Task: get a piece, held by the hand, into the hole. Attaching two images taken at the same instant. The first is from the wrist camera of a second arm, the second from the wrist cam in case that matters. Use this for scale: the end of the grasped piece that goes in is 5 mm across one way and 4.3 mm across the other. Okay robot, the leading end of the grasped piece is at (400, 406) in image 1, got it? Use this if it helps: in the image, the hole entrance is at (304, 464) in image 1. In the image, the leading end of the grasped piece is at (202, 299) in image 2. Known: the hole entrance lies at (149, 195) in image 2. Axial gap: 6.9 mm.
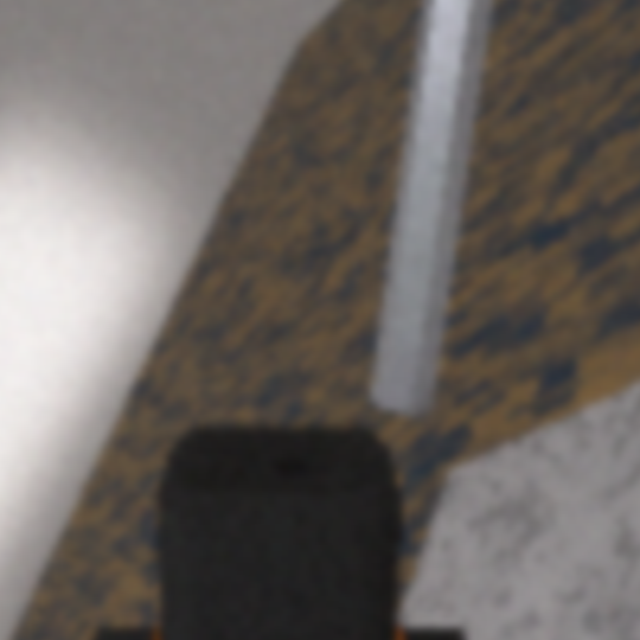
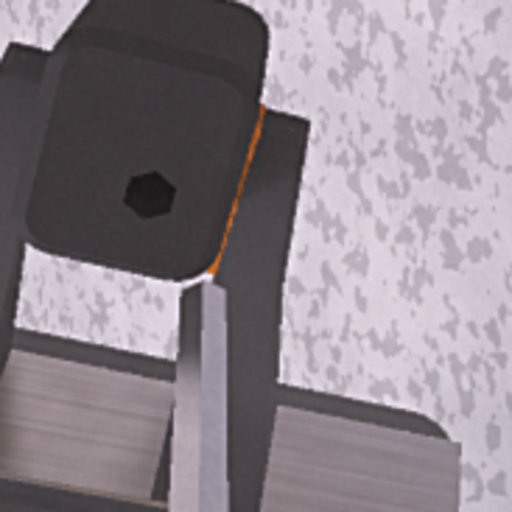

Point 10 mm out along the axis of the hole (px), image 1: (305, 351)
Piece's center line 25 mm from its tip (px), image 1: (445, 84)
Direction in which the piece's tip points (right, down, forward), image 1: [-0.09, 0.90, 0.44]
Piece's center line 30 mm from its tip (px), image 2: (198, 491)
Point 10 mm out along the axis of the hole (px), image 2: (137, 231)
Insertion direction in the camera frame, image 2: [-0.17, -0.29, 0.94]
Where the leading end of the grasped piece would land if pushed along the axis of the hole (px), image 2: (208, 272)
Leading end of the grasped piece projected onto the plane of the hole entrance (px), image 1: (397, 487)
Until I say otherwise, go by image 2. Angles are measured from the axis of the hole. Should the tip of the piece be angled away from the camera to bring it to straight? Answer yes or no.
yes
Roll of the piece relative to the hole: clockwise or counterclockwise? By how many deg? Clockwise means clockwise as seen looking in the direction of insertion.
Counterclockwise, 13 degrees
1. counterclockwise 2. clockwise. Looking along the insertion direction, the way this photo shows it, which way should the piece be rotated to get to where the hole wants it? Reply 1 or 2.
2
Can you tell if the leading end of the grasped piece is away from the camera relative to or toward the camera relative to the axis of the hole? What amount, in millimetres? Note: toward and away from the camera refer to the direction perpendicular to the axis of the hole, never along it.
Away, 6.8 mm
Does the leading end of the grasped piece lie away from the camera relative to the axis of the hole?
Yes
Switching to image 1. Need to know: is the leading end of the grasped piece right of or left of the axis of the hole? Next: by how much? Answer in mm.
Right, 8.0 mm
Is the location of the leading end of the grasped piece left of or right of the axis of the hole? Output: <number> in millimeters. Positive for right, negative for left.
8.0
